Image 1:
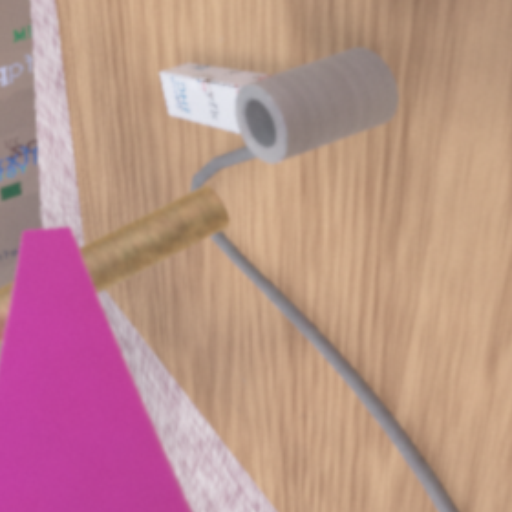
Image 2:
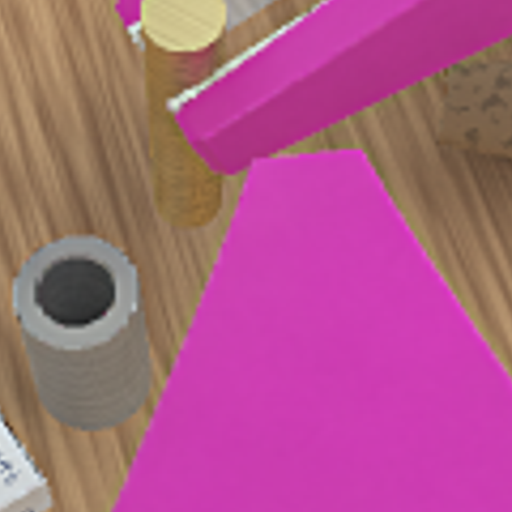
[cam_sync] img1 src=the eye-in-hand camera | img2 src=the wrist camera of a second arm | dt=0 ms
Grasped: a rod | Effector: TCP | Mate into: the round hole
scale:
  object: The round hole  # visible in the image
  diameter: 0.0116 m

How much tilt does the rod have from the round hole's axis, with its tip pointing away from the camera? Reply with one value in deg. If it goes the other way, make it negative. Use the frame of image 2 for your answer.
8

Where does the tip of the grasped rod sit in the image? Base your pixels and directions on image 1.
(215, 206)

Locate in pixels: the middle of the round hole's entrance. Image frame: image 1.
(258, 124)

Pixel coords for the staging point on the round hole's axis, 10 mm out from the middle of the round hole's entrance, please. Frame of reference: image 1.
(220, 137)

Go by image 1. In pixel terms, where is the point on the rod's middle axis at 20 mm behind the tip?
(130, 249)

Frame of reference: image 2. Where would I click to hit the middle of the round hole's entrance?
(76, 290)

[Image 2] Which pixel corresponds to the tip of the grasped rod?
(187, 196)

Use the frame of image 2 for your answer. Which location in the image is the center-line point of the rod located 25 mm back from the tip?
(185, 120)

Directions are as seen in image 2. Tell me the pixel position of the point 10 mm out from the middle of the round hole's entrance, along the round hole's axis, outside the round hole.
(69, 258)

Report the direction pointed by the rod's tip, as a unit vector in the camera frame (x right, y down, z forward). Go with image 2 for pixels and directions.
[0.00, 0.37, 0.93]

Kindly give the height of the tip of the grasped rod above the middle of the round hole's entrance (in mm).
23.2

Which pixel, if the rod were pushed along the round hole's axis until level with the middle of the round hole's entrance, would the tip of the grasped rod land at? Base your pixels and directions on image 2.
(194, 276)

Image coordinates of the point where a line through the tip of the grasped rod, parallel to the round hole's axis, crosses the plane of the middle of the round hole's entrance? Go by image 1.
(310, 171)

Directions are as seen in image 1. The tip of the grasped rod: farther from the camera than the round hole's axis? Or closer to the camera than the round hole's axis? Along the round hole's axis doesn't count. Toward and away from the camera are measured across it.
closer
